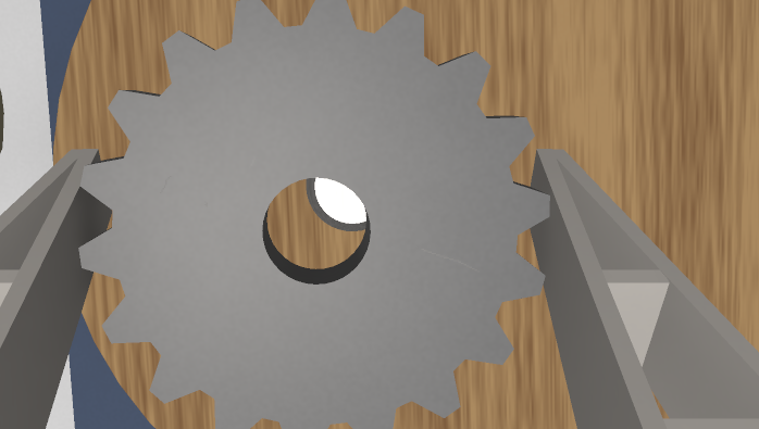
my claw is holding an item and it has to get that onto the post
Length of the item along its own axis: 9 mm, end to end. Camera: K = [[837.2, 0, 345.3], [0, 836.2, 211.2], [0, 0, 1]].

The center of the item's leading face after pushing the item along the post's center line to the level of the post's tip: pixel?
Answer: (317, 217)
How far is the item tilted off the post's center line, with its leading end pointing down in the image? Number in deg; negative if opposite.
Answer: -1
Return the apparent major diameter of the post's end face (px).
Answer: 75 px
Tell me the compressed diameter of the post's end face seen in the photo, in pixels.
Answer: 74 px
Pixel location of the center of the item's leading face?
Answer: (316, 220)
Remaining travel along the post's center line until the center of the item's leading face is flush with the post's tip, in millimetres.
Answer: Can't tell exactly when looking along the axis: probably 0 to 6 mm. A side view would settle it.
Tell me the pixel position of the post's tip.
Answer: (352, 186)
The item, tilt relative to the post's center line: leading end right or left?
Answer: left
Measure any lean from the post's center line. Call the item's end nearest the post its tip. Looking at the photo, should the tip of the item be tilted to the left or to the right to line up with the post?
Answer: To the right.
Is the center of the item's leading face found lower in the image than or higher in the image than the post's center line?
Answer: lower
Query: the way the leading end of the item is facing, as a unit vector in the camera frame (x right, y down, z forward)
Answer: [-0.03, -0.14, 0.99]
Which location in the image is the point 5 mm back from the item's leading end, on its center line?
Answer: (316, 226)
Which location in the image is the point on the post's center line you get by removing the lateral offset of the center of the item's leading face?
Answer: (352, 188)
